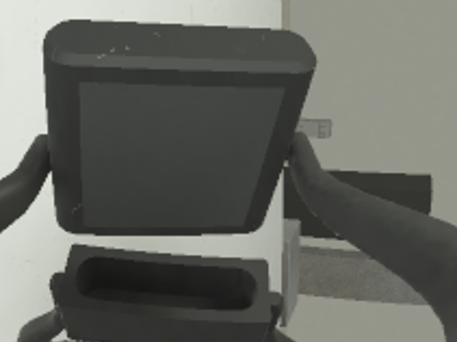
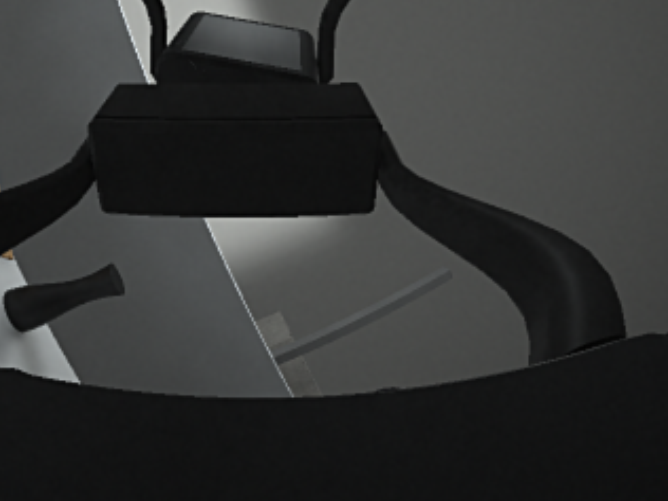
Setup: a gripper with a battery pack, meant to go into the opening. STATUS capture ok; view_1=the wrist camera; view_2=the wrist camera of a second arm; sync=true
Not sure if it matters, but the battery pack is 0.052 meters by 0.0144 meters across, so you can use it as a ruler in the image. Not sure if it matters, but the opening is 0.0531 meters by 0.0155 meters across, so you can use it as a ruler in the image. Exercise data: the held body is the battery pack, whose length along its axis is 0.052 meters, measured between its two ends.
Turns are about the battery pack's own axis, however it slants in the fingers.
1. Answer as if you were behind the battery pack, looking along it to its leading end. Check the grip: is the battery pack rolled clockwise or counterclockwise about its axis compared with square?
counterclockwise

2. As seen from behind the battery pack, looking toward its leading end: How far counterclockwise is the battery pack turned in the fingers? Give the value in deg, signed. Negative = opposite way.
6

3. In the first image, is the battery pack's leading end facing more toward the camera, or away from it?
away
